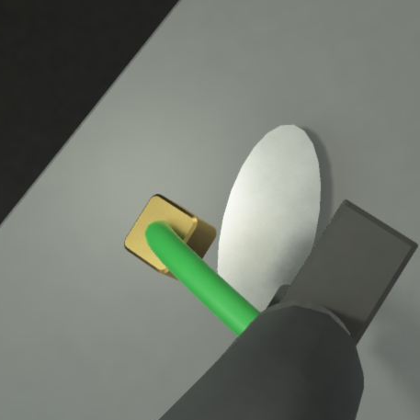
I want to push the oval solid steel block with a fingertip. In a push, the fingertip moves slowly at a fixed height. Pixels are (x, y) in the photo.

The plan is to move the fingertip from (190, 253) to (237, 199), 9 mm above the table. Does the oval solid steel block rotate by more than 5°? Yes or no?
Yes
